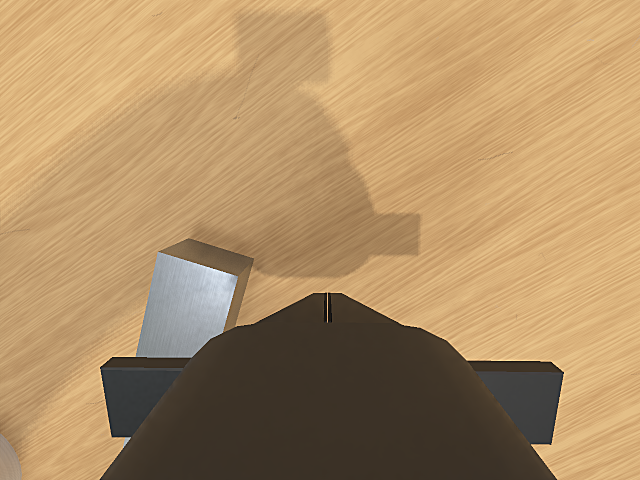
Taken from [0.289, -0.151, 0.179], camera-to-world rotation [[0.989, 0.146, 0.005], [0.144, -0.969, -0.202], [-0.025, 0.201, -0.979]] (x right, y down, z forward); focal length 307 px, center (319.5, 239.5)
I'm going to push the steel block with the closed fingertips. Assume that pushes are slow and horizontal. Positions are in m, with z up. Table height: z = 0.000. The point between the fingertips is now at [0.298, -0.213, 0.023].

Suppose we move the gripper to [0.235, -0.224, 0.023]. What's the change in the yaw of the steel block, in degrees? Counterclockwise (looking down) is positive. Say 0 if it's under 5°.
24

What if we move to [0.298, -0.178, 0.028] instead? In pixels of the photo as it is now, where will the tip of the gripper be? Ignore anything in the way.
[338, 234]
